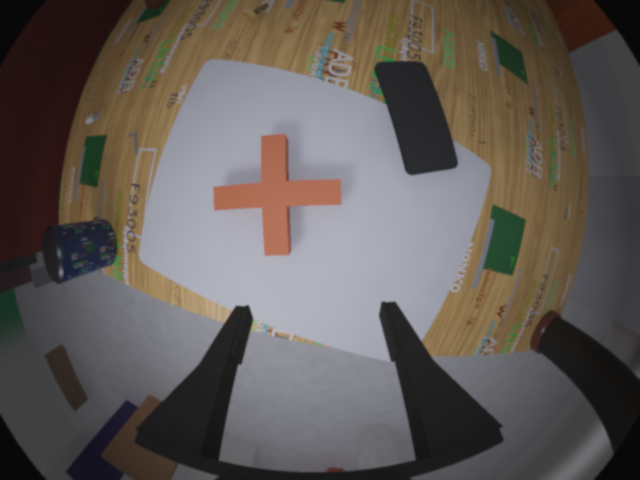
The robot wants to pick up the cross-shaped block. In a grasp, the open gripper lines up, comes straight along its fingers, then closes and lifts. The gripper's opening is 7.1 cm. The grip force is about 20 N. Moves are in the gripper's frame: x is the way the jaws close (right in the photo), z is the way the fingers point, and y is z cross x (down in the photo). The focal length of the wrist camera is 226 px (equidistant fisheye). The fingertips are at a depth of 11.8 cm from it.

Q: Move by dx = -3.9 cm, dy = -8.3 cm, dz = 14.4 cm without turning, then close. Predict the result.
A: It's held firmly, and lifts cleanly.

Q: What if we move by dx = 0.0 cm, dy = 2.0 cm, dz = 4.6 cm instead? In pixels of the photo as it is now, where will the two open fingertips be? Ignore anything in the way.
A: [270, 286] and [363, 283]

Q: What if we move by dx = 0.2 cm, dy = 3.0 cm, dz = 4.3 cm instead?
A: [274, 299] and [365, 296]
